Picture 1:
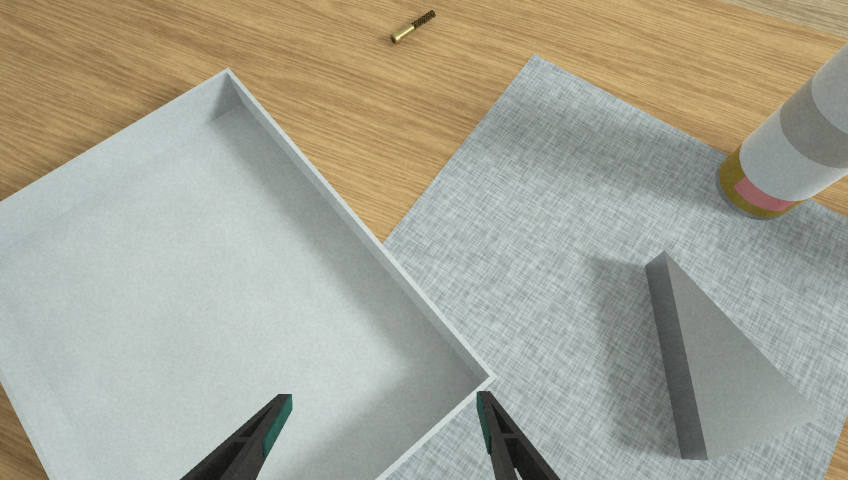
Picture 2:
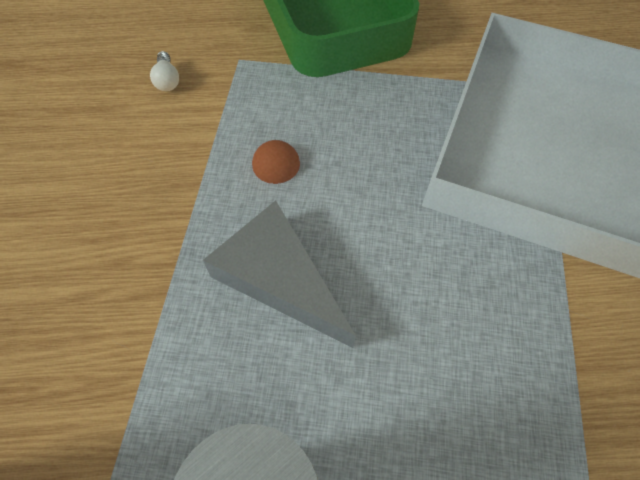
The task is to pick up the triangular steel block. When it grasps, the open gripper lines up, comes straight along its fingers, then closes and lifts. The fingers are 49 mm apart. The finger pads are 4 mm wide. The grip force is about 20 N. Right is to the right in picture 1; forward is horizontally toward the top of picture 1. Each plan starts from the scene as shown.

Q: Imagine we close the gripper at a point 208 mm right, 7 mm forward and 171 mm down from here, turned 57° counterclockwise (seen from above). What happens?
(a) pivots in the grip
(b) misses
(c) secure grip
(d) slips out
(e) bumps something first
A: e

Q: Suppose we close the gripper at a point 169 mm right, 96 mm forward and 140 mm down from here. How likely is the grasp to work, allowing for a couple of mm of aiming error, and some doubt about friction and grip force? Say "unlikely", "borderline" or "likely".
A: unlikely

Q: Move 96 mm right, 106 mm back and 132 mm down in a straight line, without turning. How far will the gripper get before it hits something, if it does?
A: All the way
